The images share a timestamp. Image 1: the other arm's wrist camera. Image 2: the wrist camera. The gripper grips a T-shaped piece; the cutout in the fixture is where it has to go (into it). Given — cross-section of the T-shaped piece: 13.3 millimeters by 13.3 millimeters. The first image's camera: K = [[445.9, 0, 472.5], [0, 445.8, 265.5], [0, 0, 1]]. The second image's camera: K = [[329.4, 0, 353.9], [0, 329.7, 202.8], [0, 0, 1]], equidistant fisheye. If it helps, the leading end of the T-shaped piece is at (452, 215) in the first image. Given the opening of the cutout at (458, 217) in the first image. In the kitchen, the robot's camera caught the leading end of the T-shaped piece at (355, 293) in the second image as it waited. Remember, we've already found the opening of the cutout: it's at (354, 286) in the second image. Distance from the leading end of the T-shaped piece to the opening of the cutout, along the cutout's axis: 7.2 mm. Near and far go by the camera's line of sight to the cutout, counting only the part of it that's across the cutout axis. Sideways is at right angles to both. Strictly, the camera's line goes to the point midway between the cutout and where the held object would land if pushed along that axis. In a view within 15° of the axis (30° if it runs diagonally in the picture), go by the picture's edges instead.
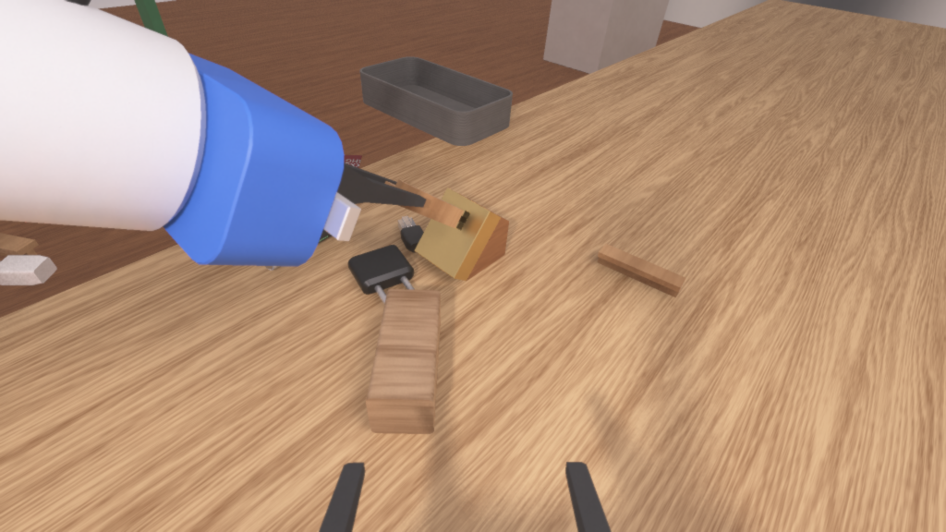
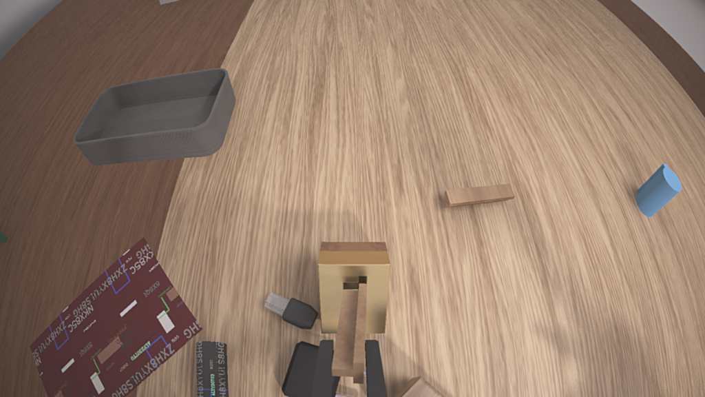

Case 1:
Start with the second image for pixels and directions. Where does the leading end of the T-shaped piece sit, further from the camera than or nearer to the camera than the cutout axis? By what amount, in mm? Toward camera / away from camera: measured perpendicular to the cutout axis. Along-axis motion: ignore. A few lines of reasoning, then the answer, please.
The second image: leading end at (355, 293), cutout at (354, 286)
The first image: leading end at (452, 215), cutout at (458, 217)
Let g be the gap along the axis, d the offset away from the second image's camera, and s the offset to the right in the second image
s ≈ 0.1 mm
In the second image it looks 4.0 mm out along the axis: 0.54 g + 0.84 d = 4.0
In the first image it looks 0.1 mm across the axis (down is positive): 1.0 d + 0.08 s = 0.1
Solving: g = 7.3 mm, d = 0.1 mm
Answer: further, 0.1 mm

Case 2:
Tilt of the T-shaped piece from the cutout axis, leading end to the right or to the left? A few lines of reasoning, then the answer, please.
Leading end at (355, 293)
50 mm back along its center line: (349, 355)
If it were straight, that would be at (356, 355)
The difference has a component of 7.4 px to the left
At about 2.28 px/mm, that's 7.4 / 2.28 = 3.2 mm
Its back end leans asin(3.2 / 50) = 4° that way, so its leading end points to the right
Answer: right
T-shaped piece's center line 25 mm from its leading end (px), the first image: (430, 205)
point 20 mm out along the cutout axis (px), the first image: (442, 211)
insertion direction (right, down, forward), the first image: [0.49, 0.13, 0.86]
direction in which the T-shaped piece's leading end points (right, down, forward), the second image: [0.05, -0.31, 0.95]
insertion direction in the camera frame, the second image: [-0.01, -0.31, 0.95]
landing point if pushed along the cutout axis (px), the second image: (354, 286)
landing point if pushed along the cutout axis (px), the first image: (458, 218)

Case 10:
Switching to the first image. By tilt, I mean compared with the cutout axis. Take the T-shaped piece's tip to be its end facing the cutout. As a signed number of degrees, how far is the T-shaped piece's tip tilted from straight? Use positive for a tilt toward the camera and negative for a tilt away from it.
+4°

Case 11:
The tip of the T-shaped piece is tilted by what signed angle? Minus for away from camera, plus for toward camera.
+4°
